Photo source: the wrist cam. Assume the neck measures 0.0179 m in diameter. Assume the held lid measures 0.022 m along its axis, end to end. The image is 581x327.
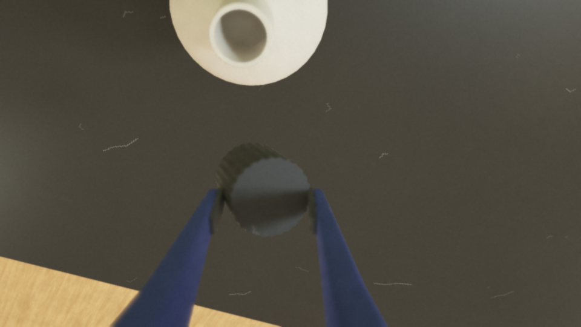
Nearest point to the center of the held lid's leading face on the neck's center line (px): (238, 44)
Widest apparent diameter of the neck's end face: 67 px
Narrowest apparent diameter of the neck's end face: 63 px
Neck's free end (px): (240, 37)
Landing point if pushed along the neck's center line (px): (252, 165)

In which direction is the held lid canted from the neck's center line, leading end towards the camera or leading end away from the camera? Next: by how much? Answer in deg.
Away, 23°

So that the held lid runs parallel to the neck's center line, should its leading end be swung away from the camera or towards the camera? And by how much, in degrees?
Towards, 23°

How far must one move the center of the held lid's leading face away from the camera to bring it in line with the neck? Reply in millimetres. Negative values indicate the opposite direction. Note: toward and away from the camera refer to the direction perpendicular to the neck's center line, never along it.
-41.8

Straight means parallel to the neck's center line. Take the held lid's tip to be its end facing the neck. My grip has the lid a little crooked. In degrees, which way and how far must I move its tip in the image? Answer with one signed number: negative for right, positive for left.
-15°

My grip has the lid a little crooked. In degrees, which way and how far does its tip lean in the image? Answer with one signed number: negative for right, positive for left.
15°
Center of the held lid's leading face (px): (251, 177)
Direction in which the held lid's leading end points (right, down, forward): [-0.34, -0.24, 0.91]
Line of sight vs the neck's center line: 17°
